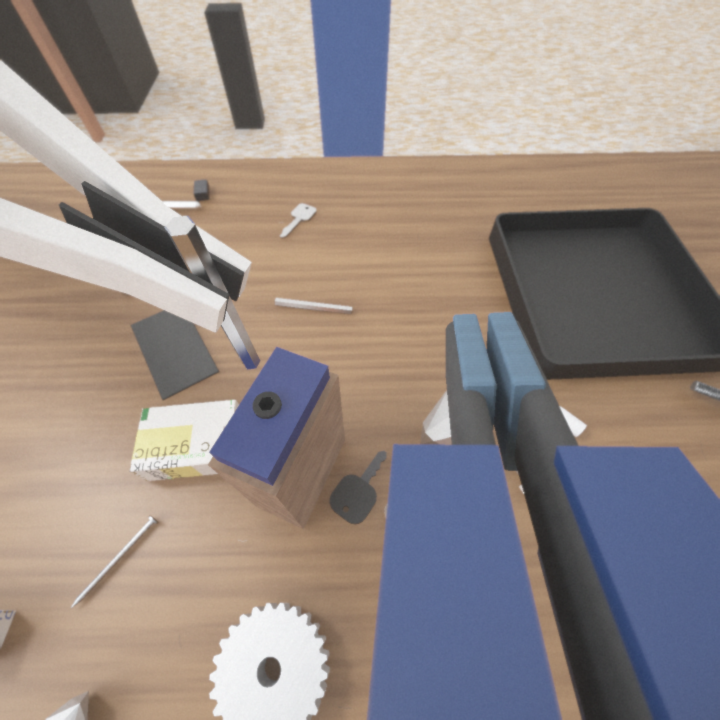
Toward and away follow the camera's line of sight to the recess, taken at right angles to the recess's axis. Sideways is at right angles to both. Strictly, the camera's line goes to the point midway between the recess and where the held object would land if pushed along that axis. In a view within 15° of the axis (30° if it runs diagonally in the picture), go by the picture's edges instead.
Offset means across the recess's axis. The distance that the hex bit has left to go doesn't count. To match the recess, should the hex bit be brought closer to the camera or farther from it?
Closer
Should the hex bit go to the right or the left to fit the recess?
It should go to the left.
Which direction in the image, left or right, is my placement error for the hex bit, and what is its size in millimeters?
Right, 1.7 mm
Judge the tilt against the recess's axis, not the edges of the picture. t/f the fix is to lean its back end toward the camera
false
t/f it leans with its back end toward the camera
true
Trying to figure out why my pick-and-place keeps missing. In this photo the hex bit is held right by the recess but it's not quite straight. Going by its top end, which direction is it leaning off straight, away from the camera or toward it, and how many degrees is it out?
Toward the camera, 3°
